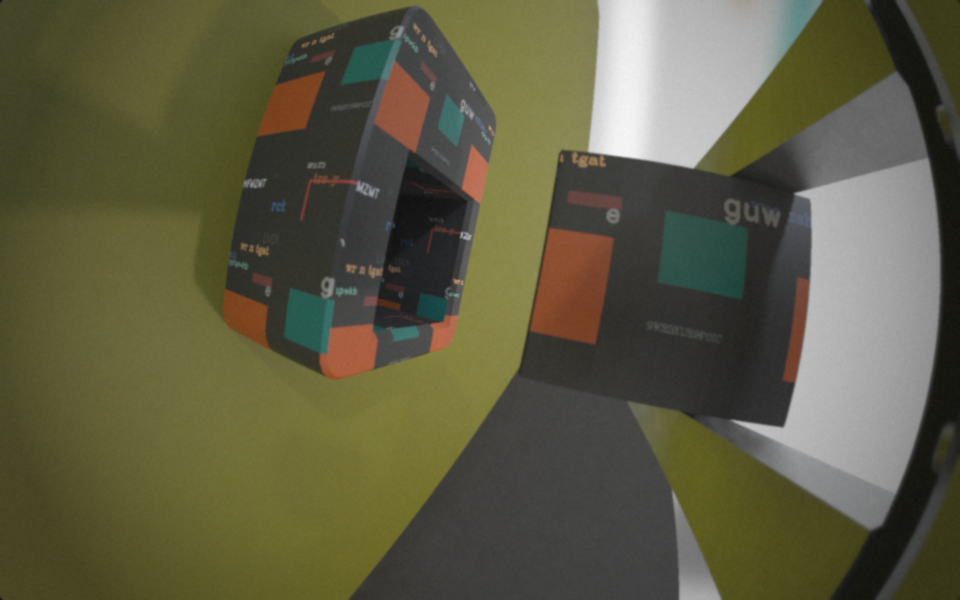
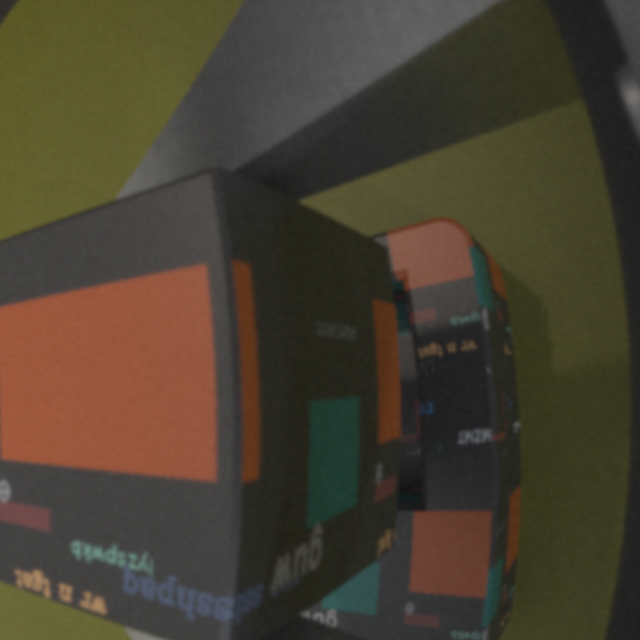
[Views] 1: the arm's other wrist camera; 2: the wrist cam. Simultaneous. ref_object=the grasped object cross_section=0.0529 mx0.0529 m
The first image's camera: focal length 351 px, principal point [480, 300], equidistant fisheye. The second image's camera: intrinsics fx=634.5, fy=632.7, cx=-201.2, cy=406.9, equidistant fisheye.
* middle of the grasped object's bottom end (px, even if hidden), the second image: [284, 399]
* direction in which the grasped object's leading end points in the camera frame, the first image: [-0.92, -0.18, 0.34]
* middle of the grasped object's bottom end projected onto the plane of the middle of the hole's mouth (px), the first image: [418, 249]
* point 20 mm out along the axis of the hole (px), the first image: [484, 264]
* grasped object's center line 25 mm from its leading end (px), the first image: [640, 290]
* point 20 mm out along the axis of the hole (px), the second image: [295, 399]
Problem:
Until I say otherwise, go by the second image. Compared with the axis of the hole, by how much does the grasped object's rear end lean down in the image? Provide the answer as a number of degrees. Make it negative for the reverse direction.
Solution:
+1
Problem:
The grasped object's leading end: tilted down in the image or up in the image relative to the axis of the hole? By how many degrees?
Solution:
1° up
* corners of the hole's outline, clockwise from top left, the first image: [411, 156], [472, 201], [448, 323], [375, 333]
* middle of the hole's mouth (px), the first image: [432, 254]
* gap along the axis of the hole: 45.4 mm
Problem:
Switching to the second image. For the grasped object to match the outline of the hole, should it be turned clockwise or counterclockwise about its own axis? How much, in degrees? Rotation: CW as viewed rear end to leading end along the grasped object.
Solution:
4° counterclockwise
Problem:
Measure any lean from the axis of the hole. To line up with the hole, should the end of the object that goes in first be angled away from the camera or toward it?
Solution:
toward
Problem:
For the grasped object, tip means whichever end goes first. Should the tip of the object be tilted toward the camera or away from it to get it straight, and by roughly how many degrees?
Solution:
Toward the camera, 2°
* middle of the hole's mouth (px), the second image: [327, 399]
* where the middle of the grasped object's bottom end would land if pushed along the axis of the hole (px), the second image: [359, 397]
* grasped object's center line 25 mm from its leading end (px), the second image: [223, 404]
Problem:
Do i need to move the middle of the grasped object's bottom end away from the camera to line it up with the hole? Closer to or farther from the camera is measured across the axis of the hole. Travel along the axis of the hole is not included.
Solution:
yes
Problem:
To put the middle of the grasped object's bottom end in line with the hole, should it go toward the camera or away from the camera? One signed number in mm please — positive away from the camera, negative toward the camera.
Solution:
+10.1
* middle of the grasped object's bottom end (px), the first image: [555, 275]
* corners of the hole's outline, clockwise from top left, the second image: [239, 314], [401, 278], [419, 503], [251, 500]
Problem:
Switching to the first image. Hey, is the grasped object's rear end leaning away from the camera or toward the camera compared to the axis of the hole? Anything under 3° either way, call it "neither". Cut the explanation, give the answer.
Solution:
neither
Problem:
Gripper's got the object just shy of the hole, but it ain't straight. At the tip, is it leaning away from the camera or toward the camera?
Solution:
Away
